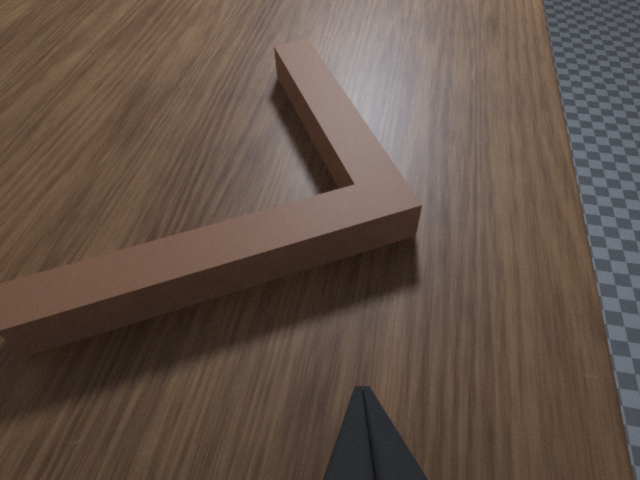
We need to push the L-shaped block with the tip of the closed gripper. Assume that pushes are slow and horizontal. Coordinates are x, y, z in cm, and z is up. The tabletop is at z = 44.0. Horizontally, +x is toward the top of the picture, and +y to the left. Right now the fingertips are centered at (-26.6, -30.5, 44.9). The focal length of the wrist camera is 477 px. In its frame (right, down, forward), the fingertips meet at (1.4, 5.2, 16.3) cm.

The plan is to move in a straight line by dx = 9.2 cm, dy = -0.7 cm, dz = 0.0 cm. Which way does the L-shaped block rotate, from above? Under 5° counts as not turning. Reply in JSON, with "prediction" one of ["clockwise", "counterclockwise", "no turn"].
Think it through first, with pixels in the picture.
The push goes from (361, 390) to (366, 197).
In the picture, it goes mostly up.
The center of mass is at (276, 187).
The push's line passes right of the center of mass.
Pushing up, right of the center of mass, turns it counterclockwise.
Answer: {"prediction": "counterclockwise"}
